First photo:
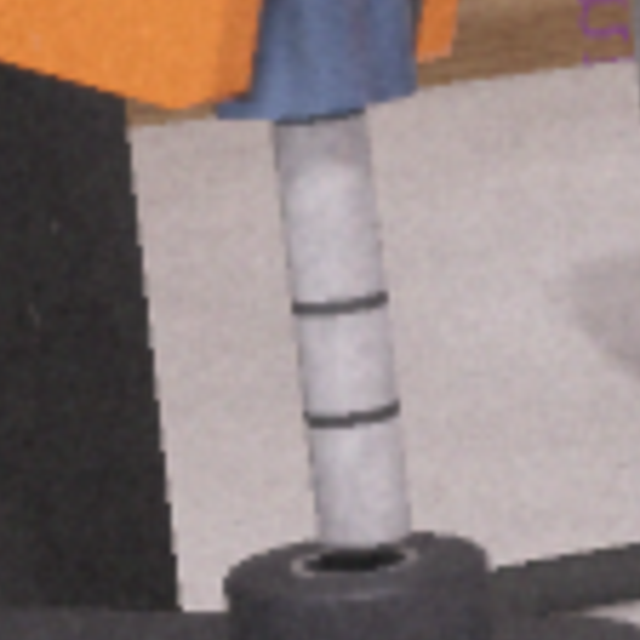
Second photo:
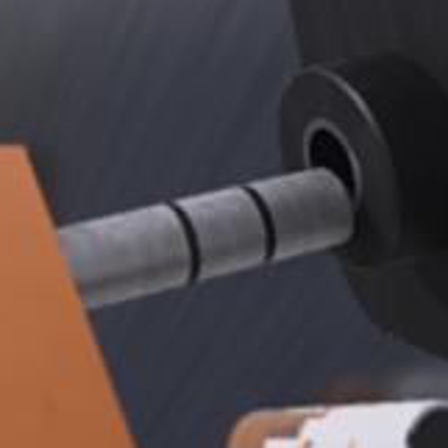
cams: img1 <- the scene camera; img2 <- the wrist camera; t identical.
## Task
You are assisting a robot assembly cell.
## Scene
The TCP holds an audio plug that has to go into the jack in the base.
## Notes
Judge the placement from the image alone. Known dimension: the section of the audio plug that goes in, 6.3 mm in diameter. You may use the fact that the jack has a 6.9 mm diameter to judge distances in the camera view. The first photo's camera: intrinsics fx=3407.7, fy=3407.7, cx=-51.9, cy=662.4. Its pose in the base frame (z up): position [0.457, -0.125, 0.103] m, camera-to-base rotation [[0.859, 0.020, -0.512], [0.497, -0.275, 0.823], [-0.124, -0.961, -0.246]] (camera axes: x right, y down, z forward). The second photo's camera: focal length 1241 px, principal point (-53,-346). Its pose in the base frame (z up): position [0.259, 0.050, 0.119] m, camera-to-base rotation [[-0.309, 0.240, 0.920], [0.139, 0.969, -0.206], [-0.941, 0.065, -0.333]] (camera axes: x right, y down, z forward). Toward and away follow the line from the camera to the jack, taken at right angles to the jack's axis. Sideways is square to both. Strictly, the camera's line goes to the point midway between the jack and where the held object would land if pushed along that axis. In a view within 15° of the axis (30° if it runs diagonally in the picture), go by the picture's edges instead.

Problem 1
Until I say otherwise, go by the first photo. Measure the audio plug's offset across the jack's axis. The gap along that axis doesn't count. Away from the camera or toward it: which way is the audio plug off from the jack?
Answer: away
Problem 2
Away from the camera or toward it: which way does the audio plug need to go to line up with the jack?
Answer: toward
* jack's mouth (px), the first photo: (354,562)
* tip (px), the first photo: (367,548)
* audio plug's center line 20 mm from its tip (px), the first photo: (334,255)
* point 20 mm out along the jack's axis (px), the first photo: (325,265)
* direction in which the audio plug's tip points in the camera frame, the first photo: [0.14, 0.96, 0.25]
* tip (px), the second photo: (339,202)
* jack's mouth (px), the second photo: (331,167)
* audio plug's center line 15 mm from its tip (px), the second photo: (196,238)
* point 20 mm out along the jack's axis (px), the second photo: (138,214)
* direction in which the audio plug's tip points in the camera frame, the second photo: [0.94, -0.05, 0.34]
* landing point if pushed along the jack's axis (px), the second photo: (340,202)
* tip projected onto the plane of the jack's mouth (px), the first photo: (367,551)
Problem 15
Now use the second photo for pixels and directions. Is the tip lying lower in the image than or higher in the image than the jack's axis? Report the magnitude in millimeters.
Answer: lower, 3.0 mm
